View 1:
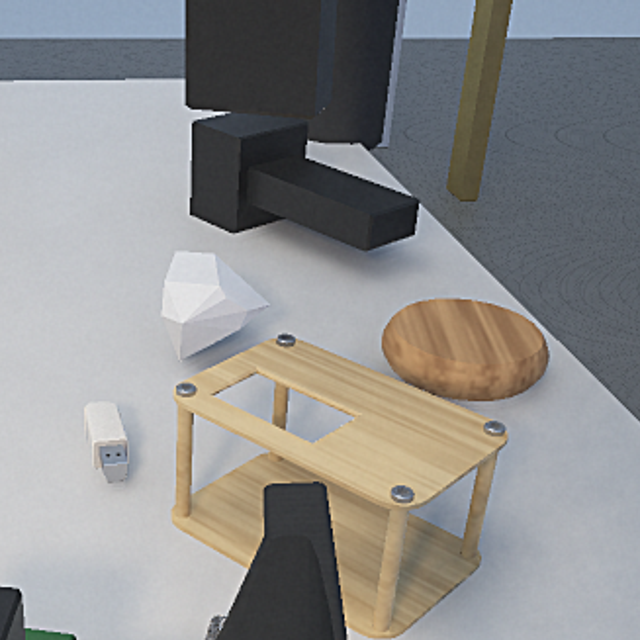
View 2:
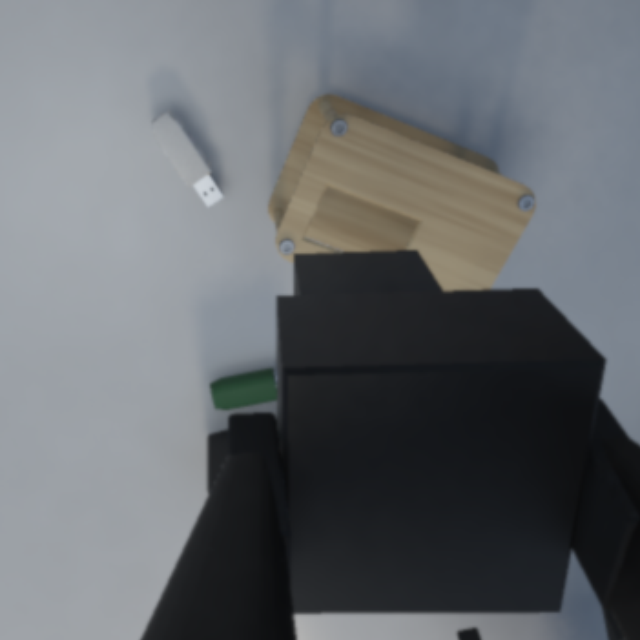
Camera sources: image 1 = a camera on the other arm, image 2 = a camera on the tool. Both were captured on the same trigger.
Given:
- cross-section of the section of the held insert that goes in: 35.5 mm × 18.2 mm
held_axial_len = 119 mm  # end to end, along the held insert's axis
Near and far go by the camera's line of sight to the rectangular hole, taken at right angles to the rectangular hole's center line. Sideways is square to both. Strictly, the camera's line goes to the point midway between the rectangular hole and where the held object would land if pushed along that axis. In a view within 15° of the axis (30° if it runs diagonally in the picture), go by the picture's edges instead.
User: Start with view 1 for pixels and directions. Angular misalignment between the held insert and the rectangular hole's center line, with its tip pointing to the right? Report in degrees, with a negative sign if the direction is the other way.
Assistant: 2
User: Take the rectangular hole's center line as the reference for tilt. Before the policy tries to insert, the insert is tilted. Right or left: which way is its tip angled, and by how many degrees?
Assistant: Right, 2 degrees
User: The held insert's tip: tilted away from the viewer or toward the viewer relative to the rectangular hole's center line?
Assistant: Toward
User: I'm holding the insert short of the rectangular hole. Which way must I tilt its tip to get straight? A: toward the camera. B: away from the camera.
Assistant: B
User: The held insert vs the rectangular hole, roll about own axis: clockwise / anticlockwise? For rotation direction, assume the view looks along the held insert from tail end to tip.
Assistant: Anticlockwise
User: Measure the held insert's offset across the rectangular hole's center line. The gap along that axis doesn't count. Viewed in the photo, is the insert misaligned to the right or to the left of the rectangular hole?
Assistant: Left
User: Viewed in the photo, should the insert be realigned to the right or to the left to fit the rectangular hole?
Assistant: Right
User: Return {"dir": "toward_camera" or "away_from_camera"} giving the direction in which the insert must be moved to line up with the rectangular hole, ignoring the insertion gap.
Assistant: {"dir": "toward_camera"}
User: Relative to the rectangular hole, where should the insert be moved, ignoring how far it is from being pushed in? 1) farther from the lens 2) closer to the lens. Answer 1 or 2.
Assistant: 2
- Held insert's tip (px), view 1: (258, 108)
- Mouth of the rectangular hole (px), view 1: (283, 403)
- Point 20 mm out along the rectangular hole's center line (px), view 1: (288, 343)
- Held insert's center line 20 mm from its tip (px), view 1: (261, 28)
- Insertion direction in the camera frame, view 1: [-0.04, 0.83, 0.56]
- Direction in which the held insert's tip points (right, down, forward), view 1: [-0.01, 0.86, 0.50]
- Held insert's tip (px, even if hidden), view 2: (353, 280)
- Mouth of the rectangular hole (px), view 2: (362, 230)
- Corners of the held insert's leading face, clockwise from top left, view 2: (297, 256), (412, 252), (408, 304), (297, 307)
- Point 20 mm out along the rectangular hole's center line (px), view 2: (370, 246)
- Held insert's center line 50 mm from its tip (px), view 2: (376, 344)
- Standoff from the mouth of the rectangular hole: 81.9 mm
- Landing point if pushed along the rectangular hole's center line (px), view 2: (320, 203)
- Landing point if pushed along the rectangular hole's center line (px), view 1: (242, 376)
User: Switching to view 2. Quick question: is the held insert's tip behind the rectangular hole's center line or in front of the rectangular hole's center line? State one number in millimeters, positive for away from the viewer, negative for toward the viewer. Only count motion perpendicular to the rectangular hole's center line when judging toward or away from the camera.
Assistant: -17.2
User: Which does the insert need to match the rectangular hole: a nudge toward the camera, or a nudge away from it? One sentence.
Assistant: It needs a nudge away from the camera.
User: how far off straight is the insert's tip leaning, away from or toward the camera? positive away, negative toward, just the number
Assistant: +4°
